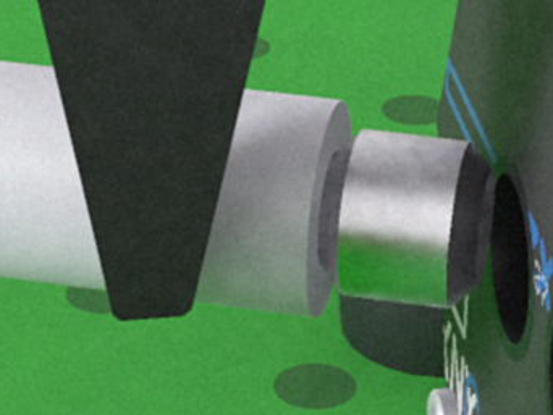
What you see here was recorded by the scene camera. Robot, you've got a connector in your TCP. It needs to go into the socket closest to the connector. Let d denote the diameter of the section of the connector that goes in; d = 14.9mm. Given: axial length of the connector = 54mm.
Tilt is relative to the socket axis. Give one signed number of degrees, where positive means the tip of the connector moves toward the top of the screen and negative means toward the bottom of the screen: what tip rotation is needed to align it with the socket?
11

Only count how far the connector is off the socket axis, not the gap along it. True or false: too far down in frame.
False

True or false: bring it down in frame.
True

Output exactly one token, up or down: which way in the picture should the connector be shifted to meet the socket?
down

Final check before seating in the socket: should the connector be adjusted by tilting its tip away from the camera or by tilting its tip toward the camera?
It should be adjusted by tilting its tip 18° away from the camera.
